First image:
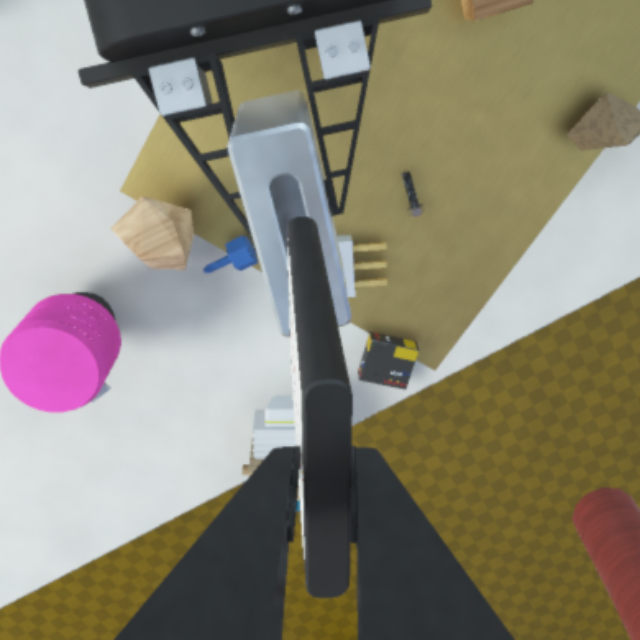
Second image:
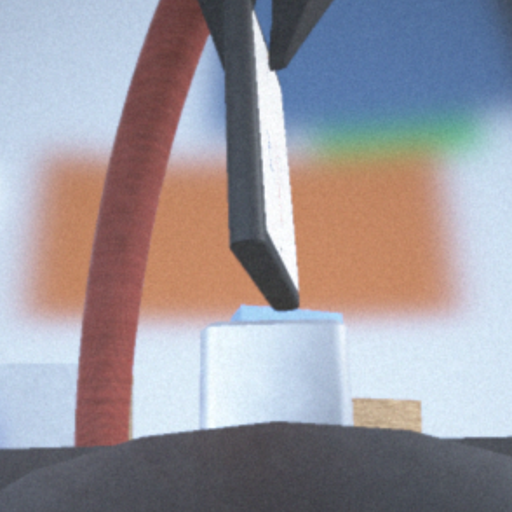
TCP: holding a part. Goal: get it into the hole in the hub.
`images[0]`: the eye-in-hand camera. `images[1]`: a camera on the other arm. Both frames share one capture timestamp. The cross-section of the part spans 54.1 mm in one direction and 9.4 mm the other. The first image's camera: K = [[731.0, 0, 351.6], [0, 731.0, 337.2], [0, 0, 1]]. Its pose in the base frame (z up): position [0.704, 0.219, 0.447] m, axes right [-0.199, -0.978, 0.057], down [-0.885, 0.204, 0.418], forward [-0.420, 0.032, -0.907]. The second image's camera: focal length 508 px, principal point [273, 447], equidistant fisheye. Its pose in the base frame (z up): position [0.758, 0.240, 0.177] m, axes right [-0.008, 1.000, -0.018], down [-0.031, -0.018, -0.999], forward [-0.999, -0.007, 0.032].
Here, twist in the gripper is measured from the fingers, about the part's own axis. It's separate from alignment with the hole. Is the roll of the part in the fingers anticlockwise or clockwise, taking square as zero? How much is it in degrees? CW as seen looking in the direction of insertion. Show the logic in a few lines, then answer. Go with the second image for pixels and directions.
Across its leading end, its midline runs from [256, 284] to [283, 280]
Square in the fingers, that would run from [256, 284] to [283, 280]
So it's rolled about 0°
=> 0°
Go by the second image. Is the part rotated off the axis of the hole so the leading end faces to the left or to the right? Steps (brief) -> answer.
Leading end at [270, 282]
50 mm back along its center line: [261, 145]
If it were straight, that would be at [266, 147]
The difference has a component of 5.7 px to the left
At about 3.11 px/mm, that's 5.7 / 3.11 = 1.8 mm
Its rear end leans asin(1.8 / 50) = 2° that way, so its leading end points to the right
=> Right
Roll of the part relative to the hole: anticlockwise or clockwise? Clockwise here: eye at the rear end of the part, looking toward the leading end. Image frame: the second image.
Clockwise
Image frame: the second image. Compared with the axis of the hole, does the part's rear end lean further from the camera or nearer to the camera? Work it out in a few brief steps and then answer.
Leading end at [270, 282]
50 mm back along its center line: [261, 145]
If it were straight, that would be at [266, 147]
The difference has a component of 2.8 px nearer to the camera
At about 1.88 px/mm, that's 2.8 / 1.88 = 1.5 mm
Its rear end leans asin(1.5 / 50) = 2° that way, so its leading end points further from the camera
=> Nearer
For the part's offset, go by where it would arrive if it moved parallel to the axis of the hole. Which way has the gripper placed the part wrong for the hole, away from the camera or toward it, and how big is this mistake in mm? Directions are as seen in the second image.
Away from the camera, 4.7 mm.
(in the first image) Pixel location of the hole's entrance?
[300, 251]
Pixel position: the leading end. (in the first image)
[303, 297]
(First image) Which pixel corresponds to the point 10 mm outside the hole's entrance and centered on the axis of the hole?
[300, 262]
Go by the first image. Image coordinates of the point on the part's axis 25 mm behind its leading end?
[307, 331]
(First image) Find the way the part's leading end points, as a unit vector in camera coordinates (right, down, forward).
[-0.11, -0.44, 0.89]
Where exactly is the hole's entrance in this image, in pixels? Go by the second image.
[270, 374]
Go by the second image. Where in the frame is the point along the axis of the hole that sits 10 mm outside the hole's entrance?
[270, 338]
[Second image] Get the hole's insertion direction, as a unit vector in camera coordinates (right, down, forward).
[0.02, 0.99, -0.10]
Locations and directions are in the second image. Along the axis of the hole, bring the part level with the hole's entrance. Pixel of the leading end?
[272, 379]
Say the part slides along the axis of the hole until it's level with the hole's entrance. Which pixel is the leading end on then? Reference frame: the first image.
[302, 263]
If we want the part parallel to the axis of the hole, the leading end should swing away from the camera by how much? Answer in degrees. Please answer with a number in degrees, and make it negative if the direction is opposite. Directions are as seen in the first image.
-2
